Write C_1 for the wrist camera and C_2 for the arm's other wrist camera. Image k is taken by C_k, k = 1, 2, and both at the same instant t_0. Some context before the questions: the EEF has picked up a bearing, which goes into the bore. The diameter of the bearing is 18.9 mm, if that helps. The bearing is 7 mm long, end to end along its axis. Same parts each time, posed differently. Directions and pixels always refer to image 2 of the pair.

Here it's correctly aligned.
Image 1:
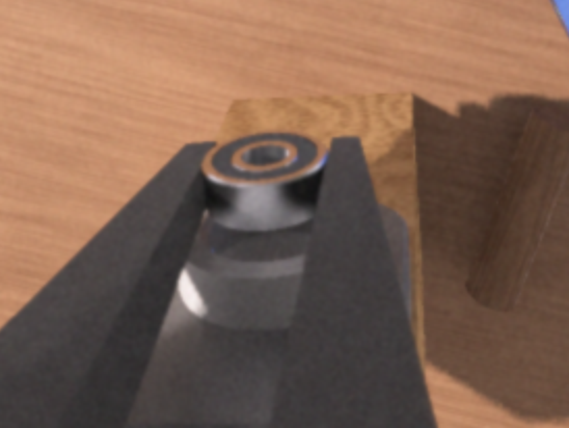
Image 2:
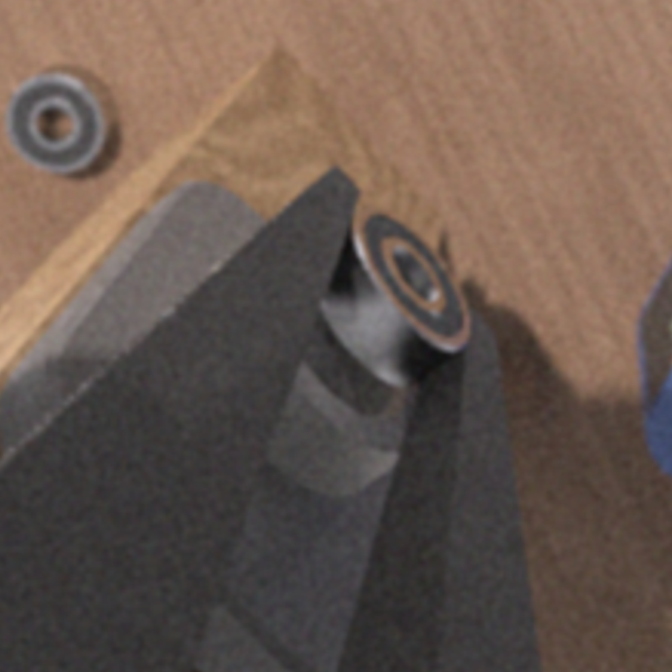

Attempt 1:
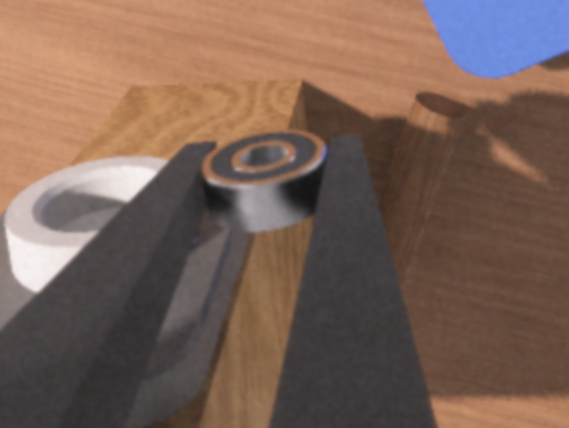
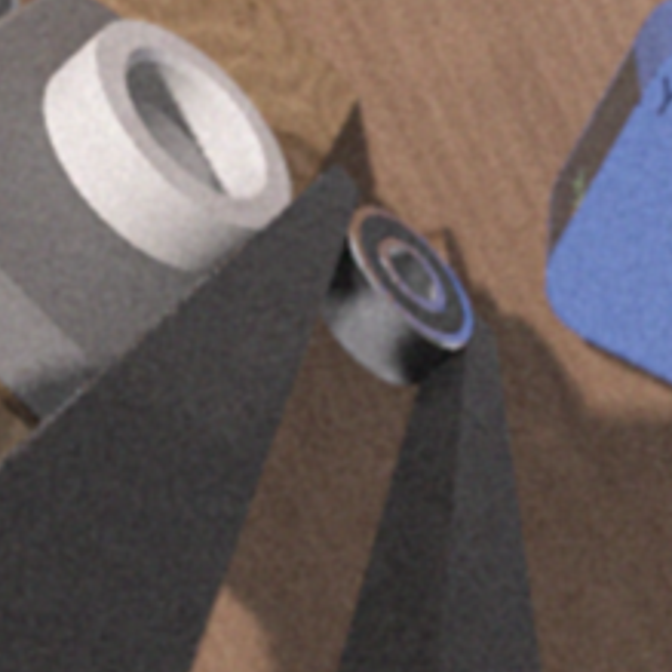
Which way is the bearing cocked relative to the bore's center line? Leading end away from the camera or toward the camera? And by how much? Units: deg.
away, 1°
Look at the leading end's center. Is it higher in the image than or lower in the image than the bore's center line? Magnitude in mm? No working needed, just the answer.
lower, 29 mm

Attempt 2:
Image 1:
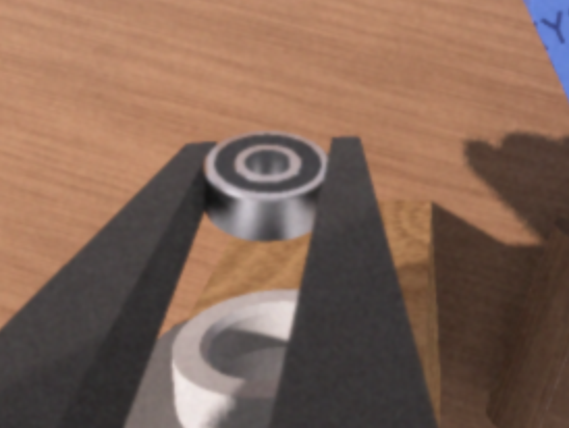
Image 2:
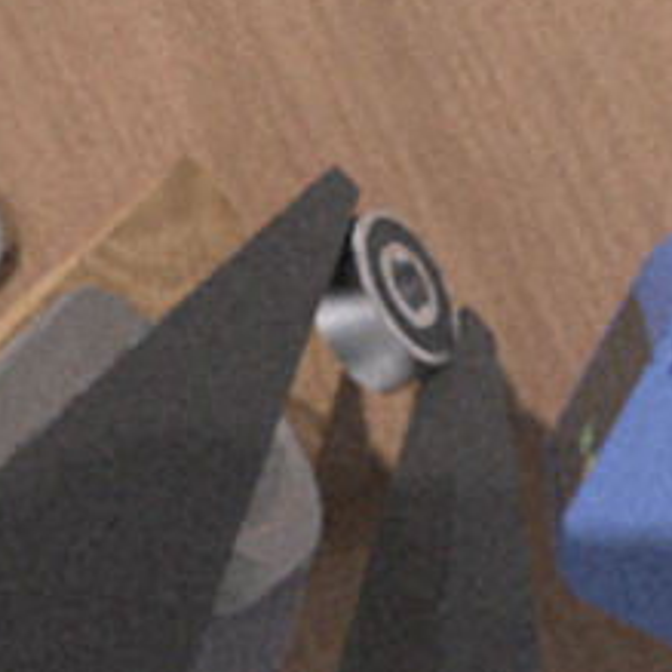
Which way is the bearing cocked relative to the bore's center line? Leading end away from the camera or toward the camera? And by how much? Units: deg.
away, 10°
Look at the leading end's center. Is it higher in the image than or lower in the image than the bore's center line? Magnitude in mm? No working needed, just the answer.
higher, 1 mm
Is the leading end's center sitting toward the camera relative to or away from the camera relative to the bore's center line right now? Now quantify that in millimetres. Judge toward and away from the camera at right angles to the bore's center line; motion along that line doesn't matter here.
away, 5 mm

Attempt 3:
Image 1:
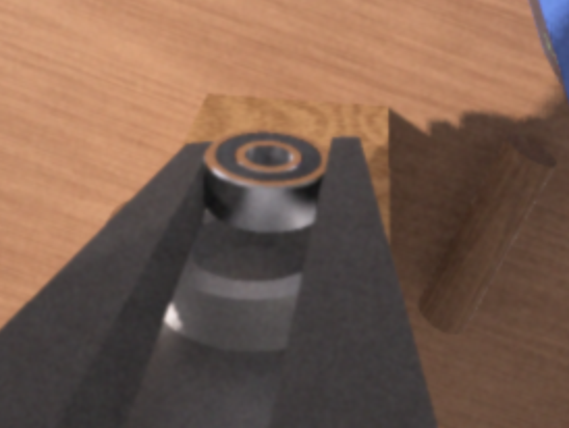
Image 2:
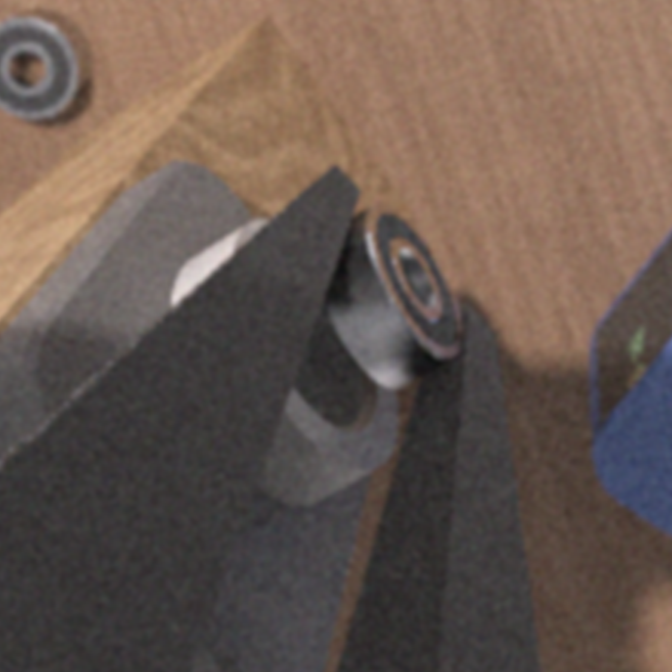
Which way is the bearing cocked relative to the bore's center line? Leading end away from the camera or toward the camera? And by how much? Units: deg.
toward, 1°
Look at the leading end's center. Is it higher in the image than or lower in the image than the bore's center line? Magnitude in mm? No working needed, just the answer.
0 mm
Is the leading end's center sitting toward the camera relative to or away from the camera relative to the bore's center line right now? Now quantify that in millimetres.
away, 4 mm
